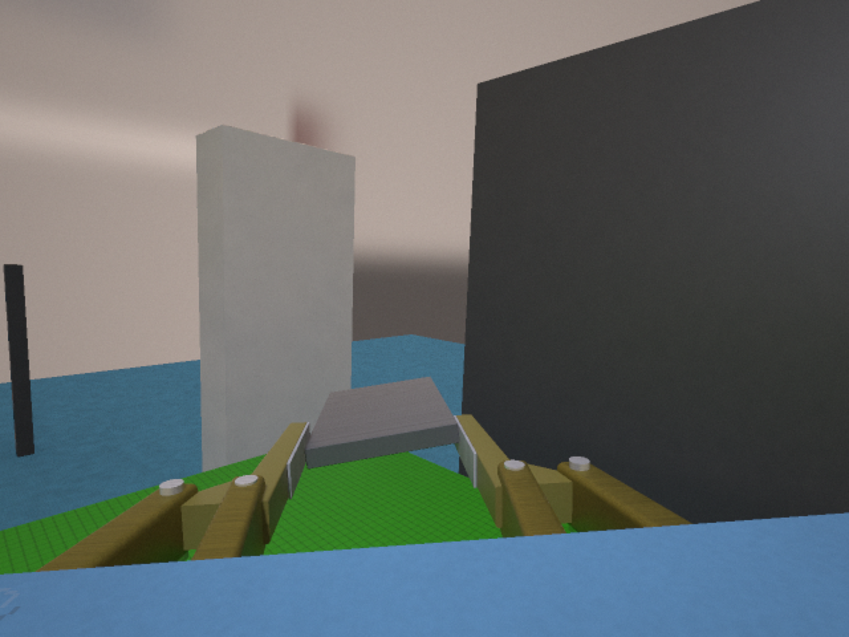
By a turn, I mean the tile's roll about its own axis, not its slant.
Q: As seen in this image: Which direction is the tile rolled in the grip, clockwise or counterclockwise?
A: Counterclockwise

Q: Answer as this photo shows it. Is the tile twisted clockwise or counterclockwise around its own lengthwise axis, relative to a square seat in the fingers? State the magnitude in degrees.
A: Counterclockwise, 7°
